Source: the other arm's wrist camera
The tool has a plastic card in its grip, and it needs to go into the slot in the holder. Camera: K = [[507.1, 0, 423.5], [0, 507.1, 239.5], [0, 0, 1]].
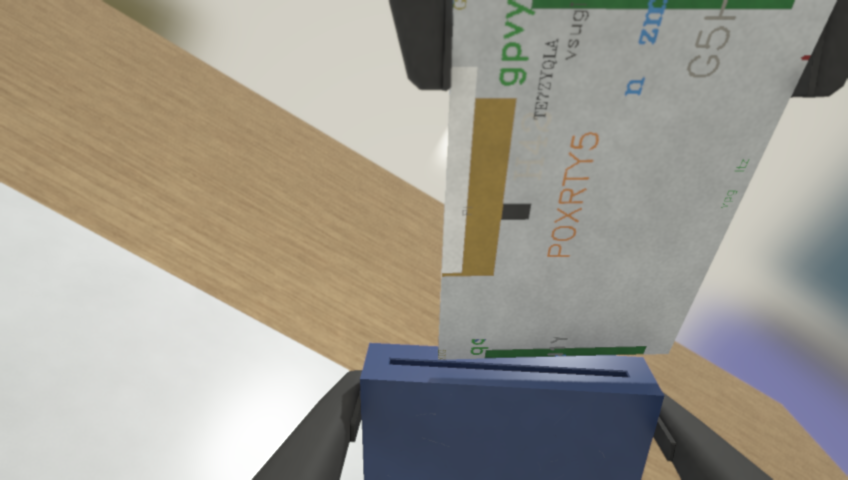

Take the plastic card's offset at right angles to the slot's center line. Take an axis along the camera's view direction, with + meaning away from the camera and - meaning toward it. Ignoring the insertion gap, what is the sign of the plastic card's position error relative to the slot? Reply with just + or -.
+
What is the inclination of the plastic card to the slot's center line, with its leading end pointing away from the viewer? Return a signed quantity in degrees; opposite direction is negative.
+14
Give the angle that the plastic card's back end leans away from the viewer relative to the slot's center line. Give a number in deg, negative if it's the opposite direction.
-14
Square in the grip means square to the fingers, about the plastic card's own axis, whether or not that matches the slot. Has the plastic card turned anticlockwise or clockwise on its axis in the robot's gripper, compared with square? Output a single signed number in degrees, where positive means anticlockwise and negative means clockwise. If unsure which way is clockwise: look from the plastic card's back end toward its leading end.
0
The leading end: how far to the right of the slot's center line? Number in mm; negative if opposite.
+10.0
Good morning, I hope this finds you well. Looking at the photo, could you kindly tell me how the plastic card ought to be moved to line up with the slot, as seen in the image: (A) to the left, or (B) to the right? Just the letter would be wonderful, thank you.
A
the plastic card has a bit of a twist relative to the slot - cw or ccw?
ccw
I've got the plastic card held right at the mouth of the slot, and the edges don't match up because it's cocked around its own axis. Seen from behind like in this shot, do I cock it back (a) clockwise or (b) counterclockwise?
a
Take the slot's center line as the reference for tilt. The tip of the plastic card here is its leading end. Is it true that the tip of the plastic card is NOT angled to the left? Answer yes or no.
no
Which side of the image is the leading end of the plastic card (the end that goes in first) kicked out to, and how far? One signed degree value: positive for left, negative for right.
3°
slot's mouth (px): [507, 367]
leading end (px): [553, 355]
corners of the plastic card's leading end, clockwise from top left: [443, 356], [660, 351], [662, 354], [444, 360]
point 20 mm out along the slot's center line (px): [516, 292]
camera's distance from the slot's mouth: 12.3 cm
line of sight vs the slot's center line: 53 degrees
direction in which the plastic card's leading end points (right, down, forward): [-0.01, 0.79, 0.62]
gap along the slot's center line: 2.6 mm
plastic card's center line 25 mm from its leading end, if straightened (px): [568, 259]
